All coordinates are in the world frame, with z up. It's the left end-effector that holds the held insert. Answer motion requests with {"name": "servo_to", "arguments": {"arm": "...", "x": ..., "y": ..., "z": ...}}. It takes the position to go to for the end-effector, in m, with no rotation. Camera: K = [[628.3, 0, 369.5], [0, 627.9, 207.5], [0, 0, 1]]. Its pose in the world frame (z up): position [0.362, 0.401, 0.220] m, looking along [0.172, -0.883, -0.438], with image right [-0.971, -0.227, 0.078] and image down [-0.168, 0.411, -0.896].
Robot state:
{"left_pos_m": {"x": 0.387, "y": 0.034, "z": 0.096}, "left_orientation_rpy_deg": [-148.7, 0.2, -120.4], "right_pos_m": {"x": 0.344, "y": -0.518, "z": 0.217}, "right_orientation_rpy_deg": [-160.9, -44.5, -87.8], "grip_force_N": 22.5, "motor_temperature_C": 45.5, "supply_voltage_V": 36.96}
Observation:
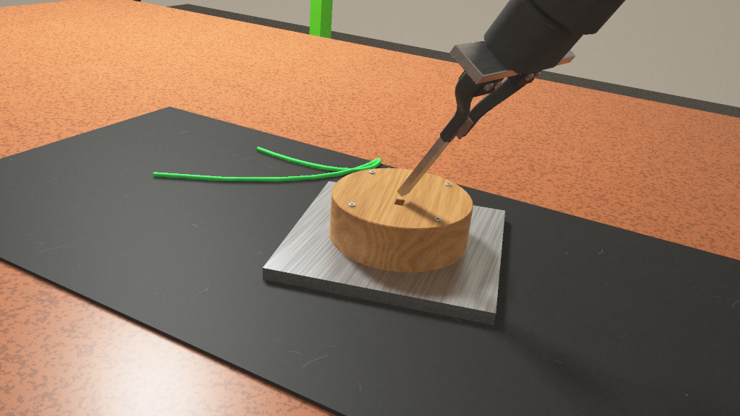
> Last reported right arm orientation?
[-160.9, -44.5, -87.8]

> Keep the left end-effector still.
{"name": "servo_to", "arguments": {"arm": "left", "x": 0.387, "y": 0.034, "z": 0.096}}
